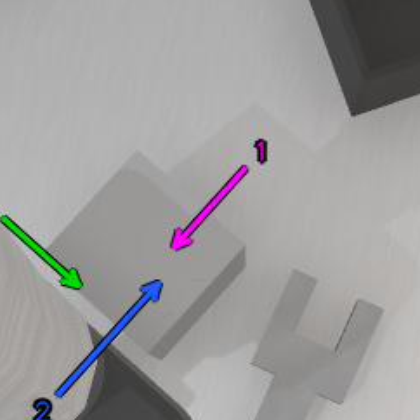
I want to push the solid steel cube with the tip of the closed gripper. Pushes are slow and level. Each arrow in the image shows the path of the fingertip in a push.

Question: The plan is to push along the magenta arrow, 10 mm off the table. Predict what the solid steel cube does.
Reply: It slides along with almost no turn.
